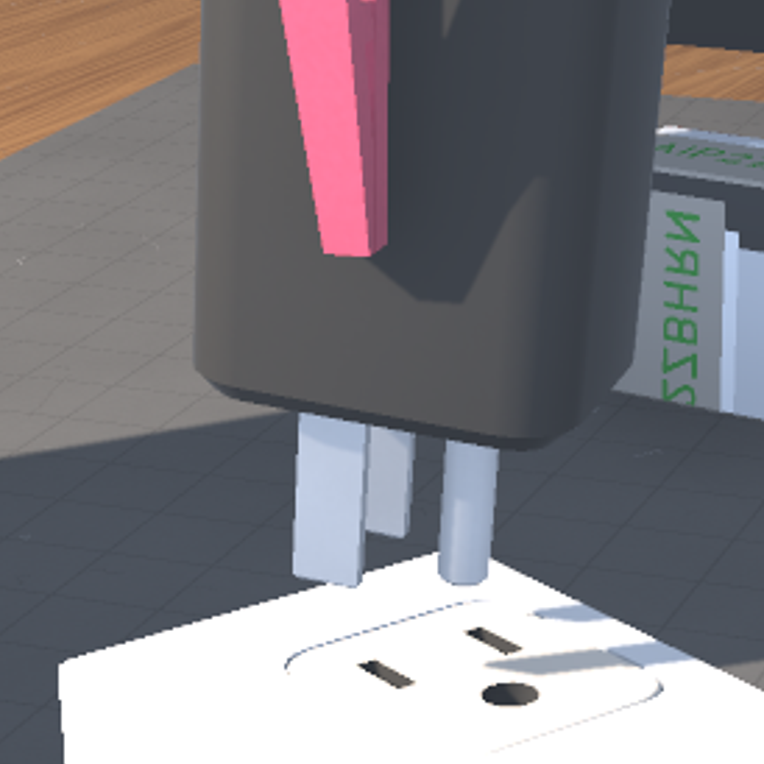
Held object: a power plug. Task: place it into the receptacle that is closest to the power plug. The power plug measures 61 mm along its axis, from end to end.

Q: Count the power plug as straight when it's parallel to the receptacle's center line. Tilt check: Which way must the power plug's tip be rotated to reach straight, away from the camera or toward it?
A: The tip must be rotated 2.3° toward the camera.

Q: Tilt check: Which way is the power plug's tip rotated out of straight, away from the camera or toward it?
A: The tip is rotated 2.3° away from the camera.

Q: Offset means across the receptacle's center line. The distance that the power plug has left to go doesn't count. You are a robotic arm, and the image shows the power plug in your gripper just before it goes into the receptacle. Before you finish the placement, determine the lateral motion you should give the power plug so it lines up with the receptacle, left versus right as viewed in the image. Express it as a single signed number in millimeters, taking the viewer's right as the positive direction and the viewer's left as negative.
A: +6 mm

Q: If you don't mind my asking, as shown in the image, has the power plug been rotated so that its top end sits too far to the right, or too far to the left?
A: Its top end sits 4.7° too far to the right.

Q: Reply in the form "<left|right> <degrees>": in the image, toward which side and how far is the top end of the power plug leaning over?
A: right 4.7

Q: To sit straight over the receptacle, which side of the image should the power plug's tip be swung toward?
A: Right

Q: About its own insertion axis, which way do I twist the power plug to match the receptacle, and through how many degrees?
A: Clockwise, through 34.9 degrees.

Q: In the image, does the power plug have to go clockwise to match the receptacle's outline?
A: Yes.
